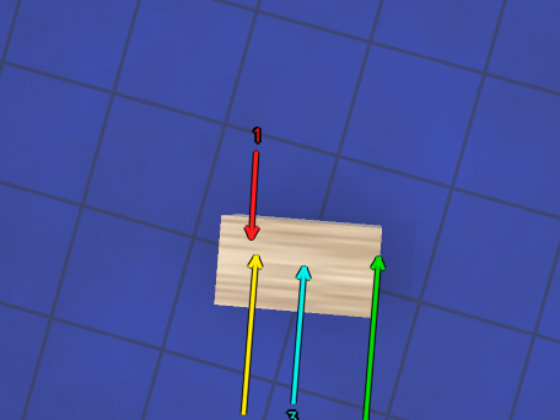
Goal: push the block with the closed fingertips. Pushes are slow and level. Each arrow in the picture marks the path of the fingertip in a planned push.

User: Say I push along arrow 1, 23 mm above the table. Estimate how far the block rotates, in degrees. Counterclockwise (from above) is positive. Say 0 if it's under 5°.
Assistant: 22
